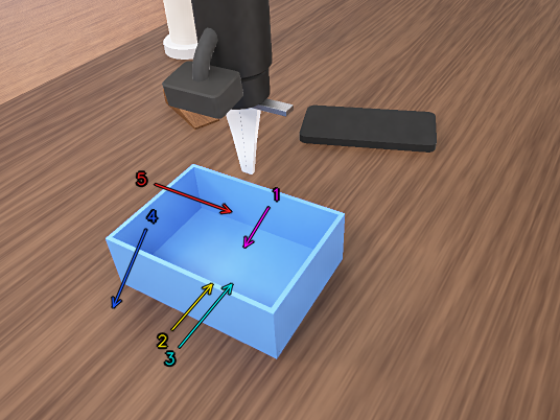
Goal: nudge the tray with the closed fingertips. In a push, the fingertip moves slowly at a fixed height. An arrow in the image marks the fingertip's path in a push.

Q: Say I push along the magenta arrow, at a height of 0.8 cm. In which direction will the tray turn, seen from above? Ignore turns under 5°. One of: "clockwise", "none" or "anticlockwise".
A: none
